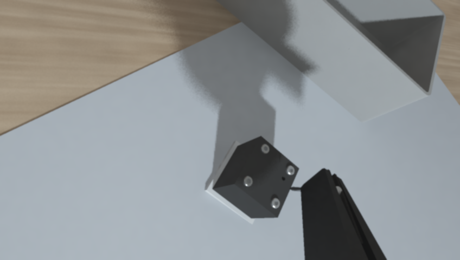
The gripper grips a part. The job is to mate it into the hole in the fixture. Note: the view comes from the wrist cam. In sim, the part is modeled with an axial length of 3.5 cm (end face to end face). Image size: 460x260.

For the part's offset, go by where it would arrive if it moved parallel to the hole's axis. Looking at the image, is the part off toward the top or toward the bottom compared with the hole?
It's off toward the bottom of the image.

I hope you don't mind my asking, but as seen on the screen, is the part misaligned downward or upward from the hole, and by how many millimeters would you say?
Downward, 6 mm

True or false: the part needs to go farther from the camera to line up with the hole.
True

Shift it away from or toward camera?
Away

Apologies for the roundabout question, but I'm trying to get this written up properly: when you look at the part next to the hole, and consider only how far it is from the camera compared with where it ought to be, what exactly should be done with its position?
Move it farther from the camera

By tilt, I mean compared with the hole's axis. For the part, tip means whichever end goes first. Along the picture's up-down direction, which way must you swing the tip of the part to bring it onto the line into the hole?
Downward
